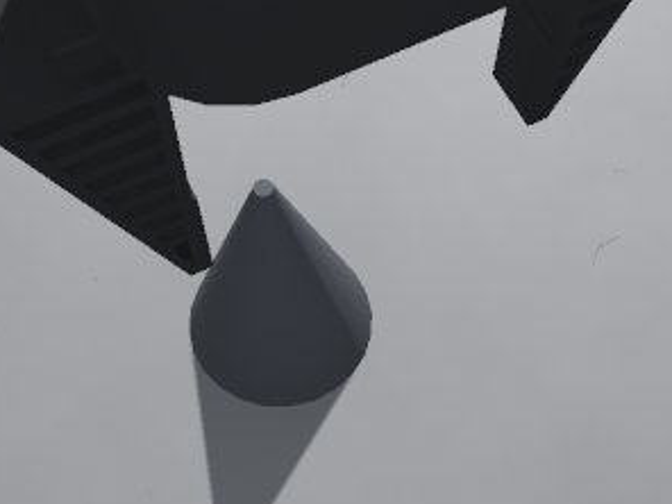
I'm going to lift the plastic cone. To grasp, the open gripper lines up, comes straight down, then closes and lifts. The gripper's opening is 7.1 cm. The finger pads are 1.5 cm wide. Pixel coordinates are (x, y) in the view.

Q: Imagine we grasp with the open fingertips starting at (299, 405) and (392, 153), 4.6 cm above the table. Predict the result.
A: The fingers miss it, and close on air.
